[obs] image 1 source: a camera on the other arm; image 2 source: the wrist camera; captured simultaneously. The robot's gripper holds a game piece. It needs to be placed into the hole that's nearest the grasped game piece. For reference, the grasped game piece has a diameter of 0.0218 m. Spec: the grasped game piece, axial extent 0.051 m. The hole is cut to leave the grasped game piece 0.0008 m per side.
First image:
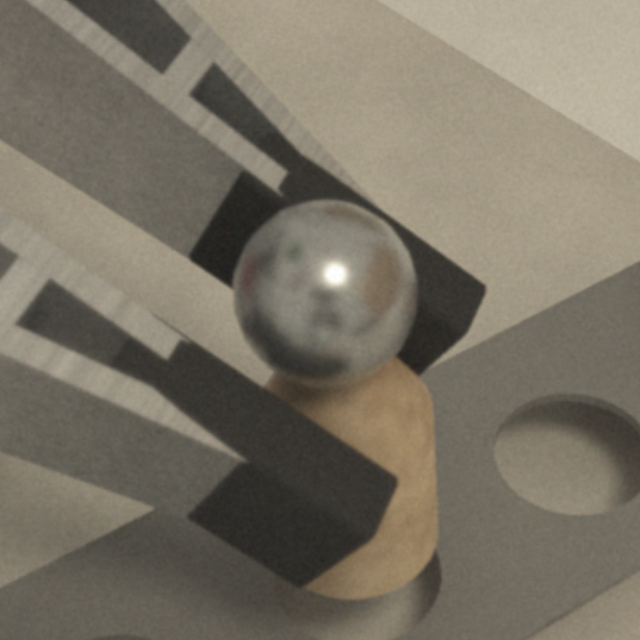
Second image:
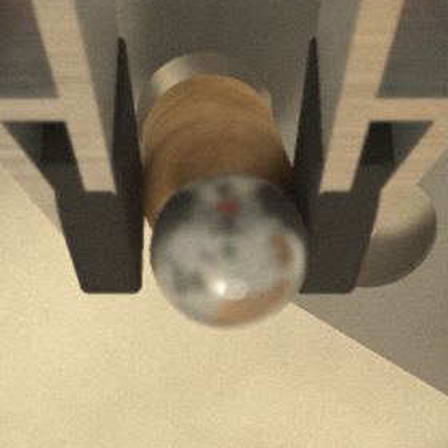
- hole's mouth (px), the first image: [356, 573]
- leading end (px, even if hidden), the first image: [356, 534]
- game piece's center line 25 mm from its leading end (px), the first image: [338, 401]
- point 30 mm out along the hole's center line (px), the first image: [347, 433]
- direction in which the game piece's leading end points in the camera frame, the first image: [0.10, 0.65, 0.75]
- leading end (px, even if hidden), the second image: [209, 141]
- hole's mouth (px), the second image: [205, 121]
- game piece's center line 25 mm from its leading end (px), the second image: [220, 201]
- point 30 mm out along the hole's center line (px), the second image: [210, 199]
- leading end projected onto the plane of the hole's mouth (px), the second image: [208, 121]
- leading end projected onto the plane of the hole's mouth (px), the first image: [358, 570]
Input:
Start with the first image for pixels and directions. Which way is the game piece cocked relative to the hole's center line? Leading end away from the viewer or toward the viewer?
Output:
toward
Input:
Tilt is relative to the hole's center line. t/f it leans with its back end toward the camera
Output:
false
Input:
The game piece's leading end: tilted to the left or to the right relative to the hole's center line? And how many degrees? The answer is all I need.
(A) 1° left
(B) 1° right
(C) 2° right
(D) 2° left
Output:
C
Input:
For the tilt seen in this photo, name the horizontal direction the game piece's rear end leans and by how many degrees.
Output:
Left, 2°
